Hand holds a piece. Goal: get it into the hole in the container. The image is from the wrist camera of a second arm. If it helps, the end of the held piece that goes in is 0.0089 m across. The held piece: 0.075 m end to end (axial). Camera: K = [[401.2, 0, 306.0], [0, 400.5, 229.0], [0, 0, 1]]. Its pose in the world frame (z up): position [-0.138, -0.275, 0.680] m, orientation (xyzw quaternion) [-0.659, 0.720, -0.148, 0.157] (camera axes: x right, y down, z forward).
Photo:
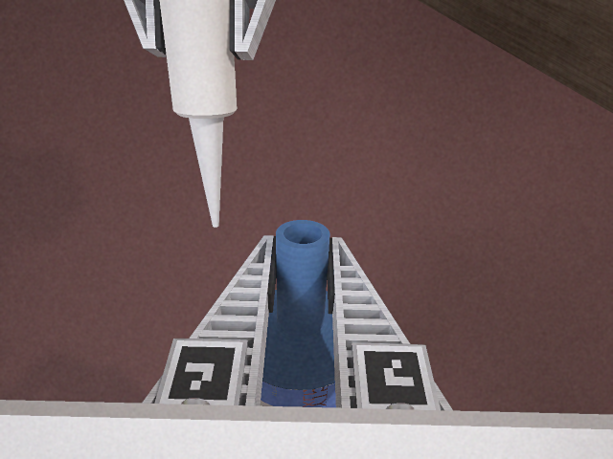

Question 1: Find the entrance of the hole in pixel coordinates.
(302, 233)

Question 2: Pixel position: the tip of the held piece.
(215, 225)

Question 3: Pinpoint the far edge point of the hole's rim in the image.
(300, 223)

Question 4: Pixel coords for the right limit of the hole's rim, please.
(321, 232)

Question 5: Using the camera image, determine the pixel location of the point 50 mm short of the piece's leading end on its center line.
(199, 34)

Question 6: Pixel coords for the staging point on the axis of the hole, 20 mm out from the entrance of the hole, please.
(304, 168)

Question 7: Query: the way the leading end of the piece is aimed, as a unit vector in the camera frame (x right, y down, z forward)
[-0.02, 0.89, 0.45]

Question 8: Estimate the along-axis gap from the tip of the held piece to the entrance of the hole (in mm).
0.2 mm

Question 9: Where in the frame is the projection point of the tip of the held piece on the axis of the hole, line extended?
(302, 232)

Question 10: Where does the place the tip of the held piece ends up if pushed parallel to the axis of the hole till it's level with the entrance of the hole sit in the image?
(215, 226)

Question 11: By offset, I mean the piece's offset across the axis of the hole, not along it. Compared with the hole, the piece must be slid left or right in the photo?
Right

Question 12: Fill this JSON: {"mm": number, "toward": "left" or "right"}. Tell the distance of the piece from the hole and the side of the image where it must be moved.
{"mm": 24.8, "toward": "right"}

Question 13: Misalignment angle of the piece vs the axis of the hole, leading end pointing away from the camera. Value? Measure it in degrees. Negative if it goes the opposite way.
-4

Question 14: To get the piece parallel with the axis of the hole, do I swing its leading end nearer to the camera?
no

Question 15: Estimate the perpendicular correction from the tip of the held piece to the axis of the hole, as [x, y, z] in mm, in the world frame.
[-4.7, -25.0, 0.1]

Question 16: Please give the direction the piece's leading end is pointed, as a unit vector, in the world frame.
[-0.61, 0.10, -0.79]

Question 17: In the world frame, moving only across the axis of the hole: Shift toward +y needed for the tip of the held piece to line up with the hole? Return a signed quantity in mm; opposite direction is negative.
-25.0

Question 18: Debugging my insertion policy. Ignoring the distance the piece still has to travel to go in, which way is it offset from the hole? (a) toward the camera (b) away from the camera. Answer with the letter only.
b

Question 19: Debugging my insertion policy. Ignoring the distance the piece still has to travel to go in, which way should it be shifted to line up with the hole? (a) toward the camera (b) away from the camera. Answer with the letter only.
a

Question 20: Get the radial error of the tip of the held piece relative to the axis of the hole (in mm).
25.5 mm
